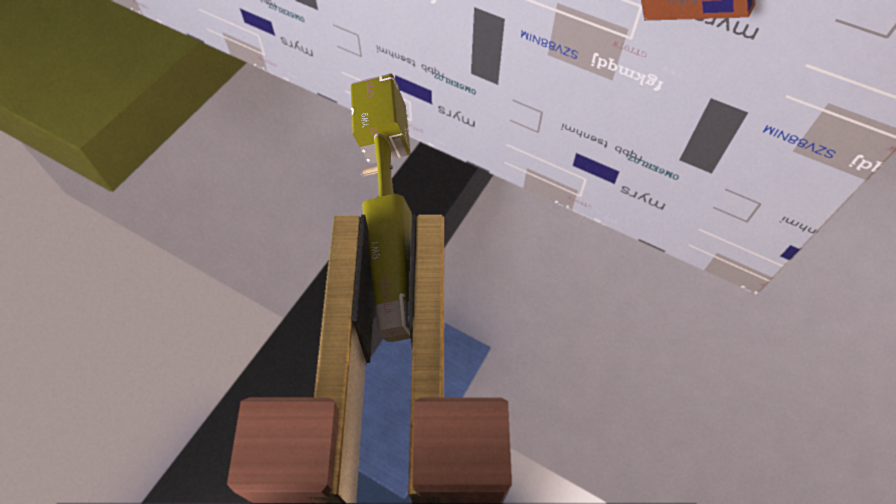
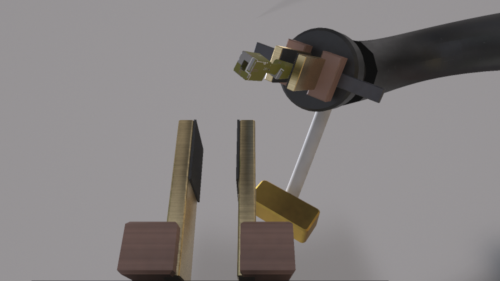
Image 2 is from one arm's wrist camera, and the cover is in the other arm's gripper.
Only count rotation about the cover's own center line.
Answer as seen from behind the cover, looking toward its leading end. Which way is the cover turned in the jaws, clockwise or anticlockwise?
Anticlockwise
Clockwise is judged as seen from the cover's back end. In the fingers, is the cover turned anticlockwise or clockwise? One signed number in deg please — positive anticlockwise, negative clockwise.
12.5
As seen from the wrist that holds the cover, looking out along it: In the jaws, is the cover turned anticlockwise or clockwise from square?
Anticlockwise
